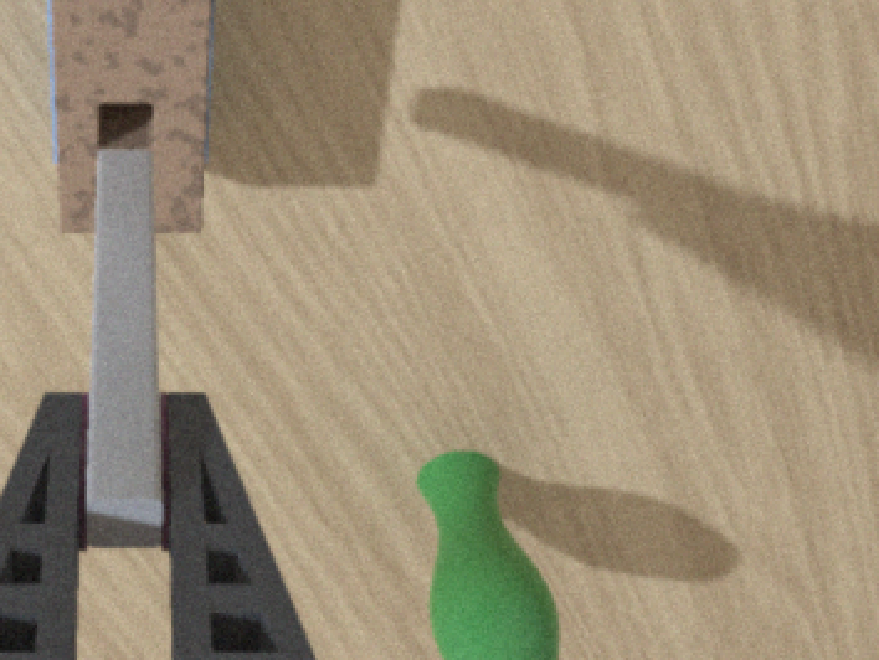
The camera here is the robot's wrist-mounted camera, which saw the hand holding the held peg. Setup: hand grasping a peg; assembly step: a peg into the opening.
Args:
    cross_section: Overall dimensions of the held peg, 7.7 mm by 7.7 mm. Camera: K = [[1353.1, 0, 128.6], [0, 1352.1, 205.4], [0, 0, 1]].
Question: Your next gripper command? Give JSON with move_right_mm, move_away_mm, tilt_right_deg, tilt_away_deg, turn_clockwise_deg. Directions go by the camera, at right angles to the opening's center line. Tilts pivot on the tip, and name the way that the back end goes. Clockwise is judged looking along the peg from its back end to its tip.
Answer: {"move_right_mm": 0.1, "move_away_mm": 4.8, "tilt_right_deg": 0, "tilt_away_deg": 0, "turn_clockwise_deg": 0}

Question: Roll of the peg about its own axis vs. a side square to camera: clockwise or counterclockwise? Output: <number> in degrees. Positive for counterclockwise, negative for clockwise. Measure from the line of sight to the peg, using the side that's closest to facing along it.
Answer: 0

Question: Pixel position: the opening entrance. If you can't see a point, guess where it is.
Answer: [126, 127]

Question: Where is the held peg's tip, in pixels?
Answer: [125, 172]

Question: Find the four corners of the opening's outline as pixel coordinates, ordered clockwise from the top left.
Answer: [98, 103], [154, 103], [154, 149], [99, 149]

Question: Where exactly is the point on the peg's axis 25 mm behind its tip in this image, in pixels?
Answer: [125, 291]

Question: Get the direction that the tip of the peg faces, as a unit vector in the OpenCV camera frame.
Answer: [0.00, -0.60, 0.80]

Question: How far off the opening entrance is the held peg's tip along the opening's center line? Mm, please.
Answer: 18.5 mm

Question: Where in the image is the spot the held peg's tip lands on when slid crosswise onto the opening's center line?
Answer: [126, 200]

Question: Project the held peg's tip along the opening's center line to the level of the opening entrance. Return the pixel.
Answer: [125, 100]
